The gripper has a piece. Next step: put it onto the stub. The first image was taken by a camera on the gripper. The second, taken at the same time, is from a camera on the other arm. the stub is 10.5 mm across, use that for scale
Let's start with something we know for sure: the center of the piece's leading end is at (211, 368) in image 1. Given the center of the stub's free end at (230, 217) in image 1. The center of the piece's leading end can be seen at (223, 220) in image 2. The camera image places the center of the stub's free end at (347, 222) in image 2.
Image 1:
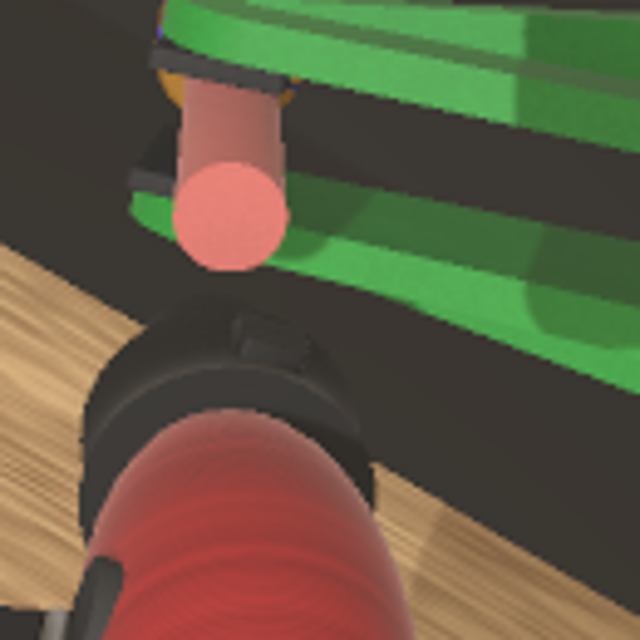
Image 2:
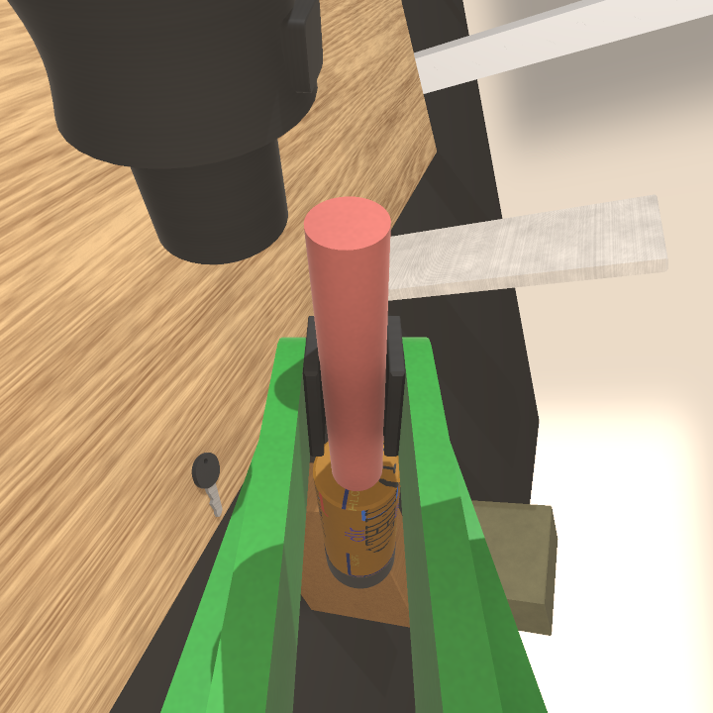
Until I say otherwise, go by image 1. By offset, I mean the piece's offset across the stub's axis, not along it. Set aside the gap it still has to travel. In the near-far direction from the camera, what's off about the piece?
It's too far from the camera.
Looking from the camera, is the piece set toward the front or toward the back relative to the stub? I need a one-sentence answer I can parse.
It is set toward the back.
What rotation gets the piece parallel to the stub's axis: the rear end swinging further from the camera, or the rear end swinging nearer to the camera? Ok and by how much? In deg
nearer, 0.3°
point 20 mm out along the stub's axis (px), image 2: (340, 41)
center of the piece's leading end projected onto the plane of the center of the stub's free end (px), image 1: (211, 363)
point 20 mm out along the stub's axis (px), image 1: (229, 295)
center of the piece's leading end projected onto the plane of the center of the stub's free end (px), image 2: (225, 229)
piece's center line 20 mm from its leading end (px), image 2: (175, 40)
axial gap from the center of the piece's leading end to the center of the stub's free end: 0.12 cm
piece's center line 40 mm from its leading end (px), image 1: (235, 575)
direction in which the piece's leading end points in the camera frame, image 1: [-0.02, -0.45, 0.89]
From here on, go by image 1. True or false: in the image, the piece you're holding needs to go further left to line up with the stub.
False
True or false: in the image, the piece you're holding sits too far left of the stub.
True
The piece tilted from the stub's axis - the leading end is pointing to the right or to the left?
left
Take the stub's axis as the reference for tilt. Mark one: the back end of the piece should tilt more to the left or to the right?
left
